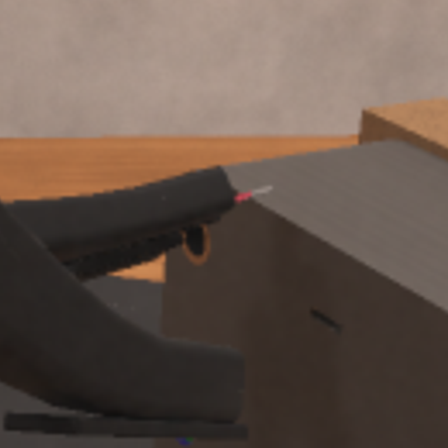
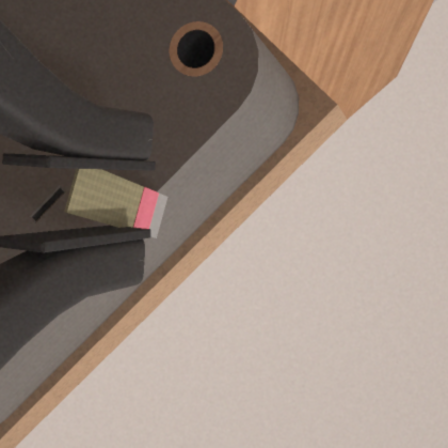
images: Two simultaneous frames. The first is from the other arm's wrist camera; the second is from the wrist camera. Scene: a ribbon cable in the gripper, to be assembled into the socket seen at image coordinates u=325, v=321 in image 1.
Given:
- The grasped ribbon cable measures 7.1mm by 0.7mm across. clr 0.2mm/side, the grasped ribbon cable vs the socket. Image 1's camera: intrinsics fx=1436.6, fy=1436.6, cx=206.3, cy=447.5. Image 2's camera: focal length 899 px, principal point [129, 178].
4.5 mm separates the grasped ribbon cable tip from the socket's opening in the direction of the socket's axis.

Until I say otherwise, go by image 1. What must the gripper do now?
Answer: Tilt the ribbon cable's rear end 5.7 degrees up in the image and 3.0 degrees toward the camera, pivoting on its tip. Turn it 31.4 degrees clockwise, as seen from its rear end. Shift the ribbon cable 0.0221 m down in the image and 0.0045 m toward the camera. Then push it straight in.
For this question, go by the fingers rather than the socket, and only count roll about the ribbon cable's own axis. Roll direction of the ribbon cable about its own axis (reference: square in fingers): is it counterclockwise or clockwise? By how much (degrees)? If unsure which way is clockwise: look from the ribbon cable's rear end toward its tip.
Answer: clockwise, 8.8 degrees
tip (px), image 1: [260, 192]
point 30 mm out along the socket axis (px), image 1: [168, 358]
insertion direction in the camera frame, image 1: [0.83, -0.23, 0.51]
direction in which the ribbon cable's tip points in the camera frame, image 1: [0.83, -0.32, 0.46]
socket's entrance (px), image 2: [47, 204]
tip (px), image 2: [160, 217]
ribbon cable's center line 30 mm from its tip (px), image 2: [78, 188]
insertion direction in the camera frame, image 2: [0.33, 0.09, 0.94]
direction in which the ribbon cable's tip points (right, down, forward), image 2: [0.40, 0.17, 0.90]
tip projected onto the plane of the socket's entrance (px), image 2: [168, 218]
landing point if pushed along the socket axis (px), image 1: [283, 188]
